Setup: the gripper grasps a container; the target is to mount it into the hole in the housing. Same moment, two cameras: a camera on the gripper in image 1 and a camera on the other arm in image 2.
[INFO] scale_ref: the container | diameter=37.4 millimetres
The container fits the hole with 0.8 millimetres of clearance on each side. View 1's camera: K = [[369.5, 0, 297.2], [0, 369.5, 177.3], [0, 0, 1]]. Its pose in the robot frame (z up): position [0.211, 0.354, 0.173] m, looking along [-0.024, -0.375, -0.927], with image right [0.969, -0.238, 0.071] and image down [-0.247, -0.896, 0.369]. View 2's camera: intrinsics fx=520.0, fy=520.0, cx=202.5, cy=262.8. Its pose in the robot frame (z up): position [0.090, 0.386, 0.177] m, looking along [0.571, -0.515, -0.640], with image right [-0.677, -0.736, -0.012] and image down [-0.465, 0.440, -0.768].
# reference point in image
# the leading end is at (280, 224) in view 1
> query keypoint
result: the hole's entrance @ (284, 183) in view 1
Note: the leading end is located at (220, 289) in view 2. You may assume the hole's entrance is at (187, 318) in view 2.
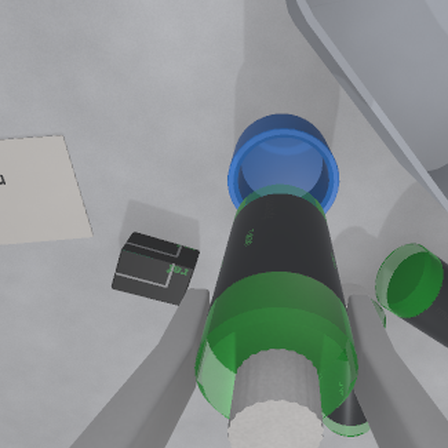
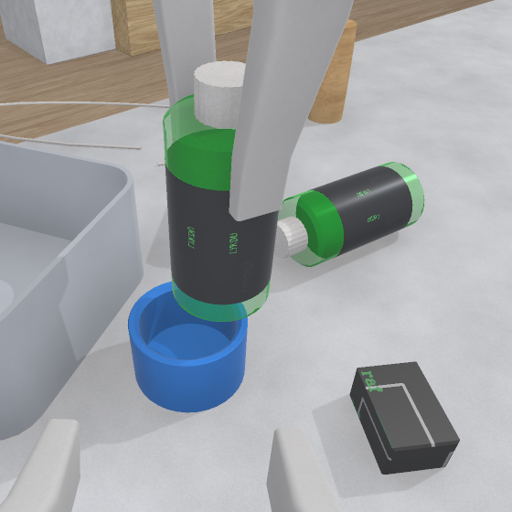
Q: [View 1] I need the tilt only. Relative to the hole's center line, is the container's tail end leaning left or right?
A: Left
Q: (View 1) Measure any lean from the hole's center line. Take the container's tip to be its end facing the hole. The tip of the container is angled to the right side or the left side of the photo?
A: It is angled to the right side.
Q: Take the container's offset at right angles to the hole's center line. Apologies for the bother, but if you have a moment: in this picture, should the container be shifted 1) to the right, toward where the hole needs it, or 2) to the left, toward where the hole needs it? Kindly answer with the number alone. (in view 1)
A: 1
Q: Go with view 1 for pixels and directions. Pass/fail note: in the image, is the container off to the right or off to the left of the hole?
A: Off to the left
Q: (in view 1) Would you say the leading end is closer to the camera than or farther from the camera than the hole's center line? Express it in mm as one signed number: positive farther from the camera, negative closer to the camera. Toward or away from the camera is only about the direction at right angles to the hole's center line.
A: 13.5
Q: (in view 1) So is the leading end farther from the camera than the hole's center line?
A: Yes
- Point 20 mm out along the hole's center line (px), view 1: (286, 203)
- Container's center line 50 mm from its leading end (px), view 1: (278, 309)
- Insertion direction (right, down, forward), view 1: [-0.07, -0.37, 0.93]
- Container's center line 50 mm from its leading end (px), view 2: (223, 179)
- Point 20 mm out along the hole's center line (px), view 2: (186, 280)
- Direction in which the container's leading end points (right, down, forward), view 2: [0.00, 0.74, 0.67]
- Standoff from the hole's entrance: 11.1 mm
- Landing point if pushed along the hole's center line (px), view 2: (220, 309)
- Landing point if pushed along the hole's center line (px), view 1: (279, 212)
